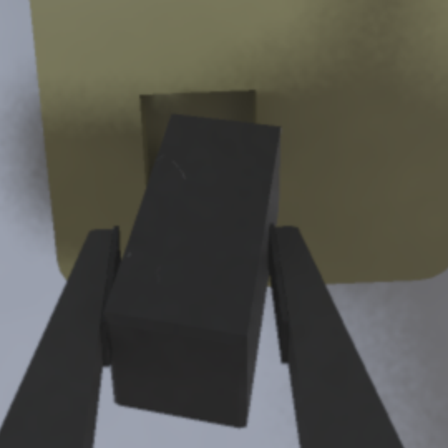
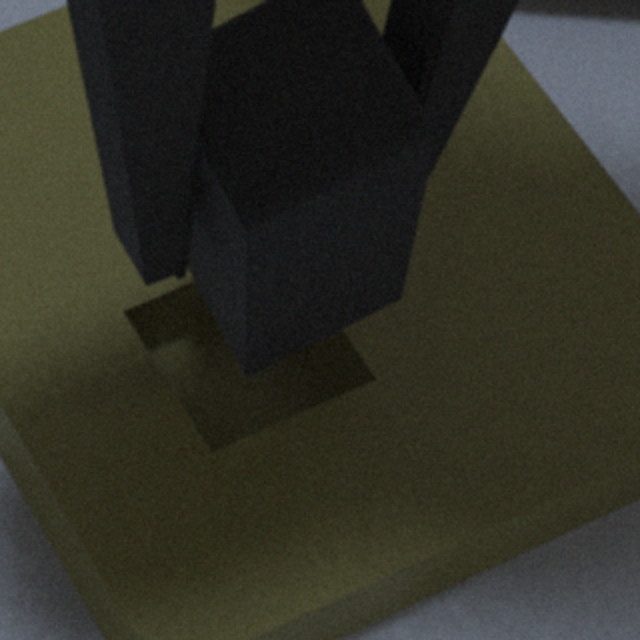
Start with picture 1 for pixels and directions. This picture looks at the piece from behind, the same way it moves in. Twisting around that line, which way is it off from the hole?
Clockwise.
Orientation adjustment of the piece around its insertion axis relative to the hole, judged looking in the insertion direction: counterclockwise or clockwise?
counterclockwise
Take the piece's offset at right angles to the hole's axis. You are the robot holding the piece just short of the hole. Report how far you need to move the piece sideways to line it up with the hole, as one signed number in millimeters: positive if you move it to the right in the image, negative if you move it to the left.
-6 mm
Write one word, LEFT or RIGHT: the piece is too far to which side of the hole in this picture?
RIGHT
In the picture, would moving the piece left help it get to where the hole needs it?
Yes
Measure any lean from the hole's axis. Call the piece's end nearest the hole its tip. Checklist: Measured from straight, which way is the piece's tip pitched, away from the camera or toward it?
The tip is pitched 10° toward the camera.
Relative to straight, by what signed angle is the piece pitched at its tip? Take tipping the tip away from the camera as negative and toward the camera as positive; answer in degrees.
+10°
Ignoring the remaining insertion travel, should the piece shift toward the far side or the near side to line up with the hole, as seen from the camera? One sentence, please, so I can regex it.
It should shift toward the far side.
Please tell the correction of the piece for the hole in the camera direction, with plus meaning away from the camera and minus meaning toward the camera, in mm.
+3 mm
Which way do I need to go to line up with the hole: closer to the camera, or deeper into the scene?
Deeper into the scene.
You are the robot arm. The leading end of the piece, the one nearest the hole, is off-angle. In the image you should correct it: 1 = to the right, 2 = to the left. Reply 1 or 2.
2
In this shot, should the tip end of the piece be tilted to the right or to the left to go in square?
It should be tilted to the left.
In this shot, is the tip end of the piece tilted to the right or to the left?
It's tilted to the right.
